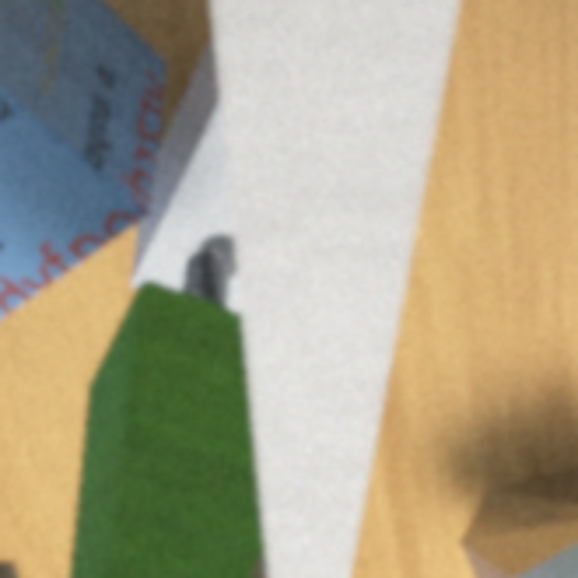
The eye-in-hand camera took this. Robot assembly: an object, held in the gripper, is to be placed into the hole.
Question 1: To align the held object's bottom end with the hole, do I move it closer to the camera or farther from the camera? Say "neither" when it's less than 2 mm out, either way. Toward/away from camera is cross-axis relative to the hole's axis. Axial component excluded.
Farther

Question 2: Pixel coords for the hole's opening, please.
(224, 255)

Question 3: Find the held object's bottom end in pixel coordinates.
(208, 265)

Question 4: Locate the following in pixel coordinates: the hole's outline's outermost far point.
(222, 276)

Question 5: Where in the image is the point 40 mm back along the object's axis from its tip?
(180, 513)

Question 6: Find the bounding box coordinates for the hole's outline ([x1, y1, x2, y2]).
[196, 233, 252, 276]

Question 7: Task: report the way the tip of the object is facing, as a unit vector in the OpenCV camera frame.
[0.04, -0.86, 0.52]

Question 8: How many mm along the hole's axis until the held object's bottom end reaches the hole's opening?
9 mm

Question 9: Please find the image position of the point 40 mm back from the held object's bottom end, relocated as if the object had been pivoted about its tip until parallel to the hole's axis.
(189, 511)

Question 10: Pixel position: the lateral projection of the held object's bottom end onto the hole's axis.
(220, 303)
